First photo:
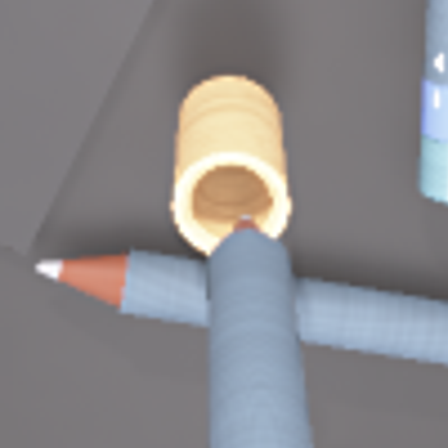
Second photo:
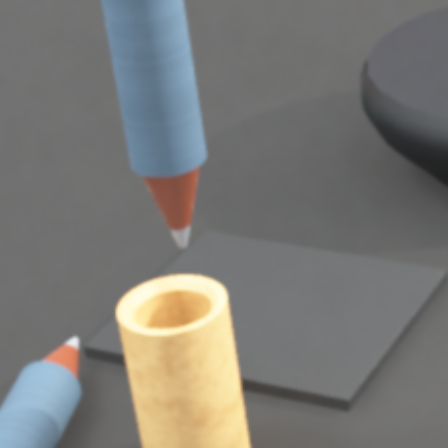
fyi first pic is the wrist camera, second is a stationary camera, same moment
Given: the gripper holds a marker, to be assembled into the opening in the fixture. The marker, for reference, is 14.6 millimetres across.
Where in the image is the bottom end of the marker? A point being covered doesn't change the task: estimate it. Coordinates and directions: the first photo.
(245, 218)
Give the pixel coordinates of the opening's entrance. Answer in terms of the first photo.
(231, 206)
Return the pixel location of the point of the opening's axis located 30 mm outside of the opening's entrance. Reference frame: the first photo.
(232, 278)
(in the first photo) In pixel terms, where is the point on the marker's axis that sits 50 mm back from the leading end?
(255, 358)
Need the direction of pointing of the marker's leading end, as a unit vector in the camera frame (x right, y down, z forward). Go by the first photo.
[-0.10, -0.55, 0.83]
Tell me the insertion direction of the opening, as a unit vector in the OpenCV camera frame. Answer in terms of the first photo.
[-0.08, -0.55, 0.83]
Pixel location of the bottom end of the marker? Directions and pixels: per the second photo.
(182, 246)
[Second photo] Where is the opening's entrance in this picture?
(172, 304)
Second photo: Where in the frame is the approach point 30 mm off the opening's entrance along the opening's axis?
(149, 174)
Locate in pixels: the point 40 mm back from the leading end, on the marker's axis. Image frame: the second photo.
(152, 62)
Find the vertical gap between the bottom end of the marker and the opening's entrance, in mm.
14.8 mm
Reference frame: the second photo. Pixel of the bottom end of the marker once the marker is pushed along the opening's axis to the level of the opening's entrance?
(193, 308)
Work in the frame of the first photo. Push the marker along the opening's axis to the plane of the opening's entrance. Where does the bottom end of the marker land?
(244, 184)
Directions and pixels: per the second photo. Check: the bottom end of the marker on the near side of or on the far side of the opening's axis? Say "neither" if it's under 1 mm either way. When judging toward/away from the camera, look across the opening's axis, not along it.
near side
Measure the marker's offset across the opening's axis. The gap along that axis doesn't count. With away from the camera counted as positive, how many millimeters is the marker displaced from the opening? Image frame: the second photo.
-3.2 mm
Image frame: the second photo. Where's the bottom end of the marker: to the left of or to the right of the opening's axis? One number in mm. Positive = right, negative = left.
4.1
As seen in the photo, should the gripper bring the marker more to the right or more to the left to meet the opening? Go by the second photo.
It should bring it more to the left.
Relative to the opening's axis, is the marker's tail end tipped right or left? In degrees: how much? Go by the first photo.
right, 1°
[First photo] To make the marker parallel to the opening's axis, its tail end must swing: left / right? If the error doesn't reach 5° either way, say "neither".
neither
